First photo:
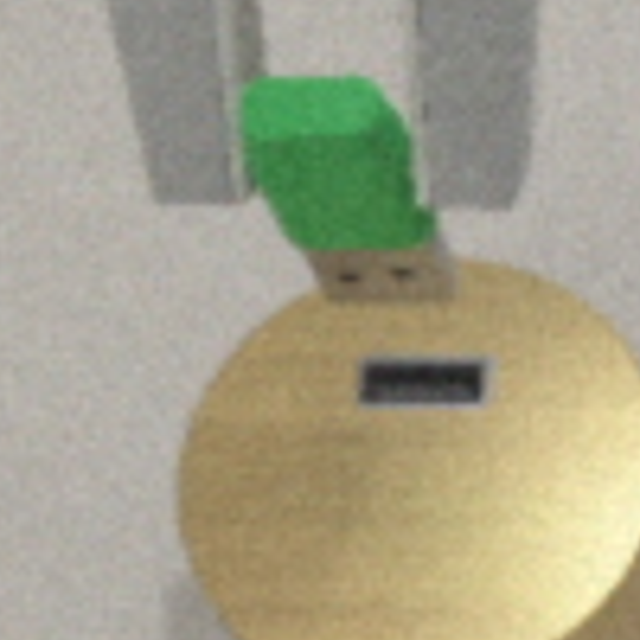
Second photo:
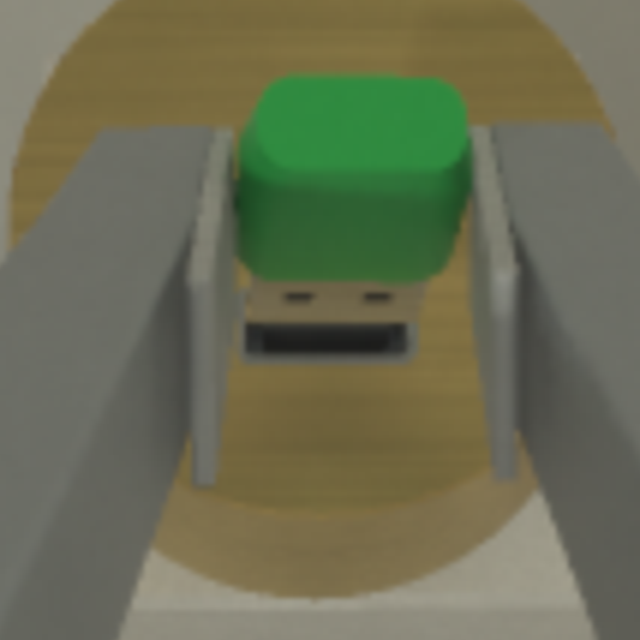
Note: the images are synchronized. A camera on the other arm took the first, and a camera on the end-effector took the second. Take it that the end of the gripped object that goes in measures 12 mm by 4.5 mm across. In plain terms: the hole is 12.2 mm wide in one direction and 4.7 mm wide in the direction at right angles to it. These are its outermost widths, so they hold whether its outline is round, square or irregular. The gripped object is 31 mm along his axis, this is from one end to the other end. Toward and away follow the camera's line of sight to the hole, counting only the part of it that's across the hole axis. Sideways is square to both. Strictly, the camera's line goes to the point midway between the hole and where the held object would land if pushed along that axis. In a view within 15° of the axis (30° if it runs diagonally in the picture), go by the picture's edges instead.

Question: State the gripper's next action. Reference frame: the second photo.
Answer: Swing the gripped object's upper end 2° to the left, pivoting on its tip. Shift the gripped object 3 mm further from the camera. Then slide it straight in.

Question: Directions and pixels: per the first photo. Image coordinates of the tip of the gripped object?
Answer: (392, 284)

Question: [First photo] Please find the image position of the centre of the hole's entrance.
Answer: (422, 381)

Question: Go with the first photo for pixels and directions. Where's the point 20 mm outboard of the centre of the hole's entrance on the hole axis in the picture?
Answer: (380, 280)

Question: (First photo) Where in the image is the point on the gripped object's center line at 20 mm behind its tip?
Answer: (339, 173)

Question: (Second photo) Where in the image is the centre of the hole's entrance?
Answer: (326, 324)

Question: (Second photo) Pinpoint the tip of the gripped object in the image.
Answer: (332, 293)

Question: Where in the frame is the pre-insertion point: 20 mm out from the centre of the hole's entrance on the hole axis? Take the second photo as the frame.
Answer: (332, 232)

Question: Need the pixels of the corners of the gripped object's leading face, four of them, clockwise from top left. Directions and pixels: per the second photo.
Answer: (247, 261), (417, 262), (419, 325), (246, 323)

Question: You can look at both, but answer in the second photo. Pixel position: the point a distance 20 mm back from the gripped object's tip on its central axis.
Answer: (350, 189)

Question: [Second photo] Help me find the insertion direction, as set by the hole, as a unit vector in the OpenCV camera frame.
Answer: [-0.03, 0.50, 0.87]

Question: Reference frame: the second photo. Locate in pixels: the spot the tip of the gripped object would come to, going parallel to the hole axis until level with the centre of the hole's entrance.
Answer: (328, 357)

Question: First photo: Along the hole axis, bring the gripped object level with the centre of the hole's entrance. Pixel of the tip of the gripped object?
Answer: (423, 358)
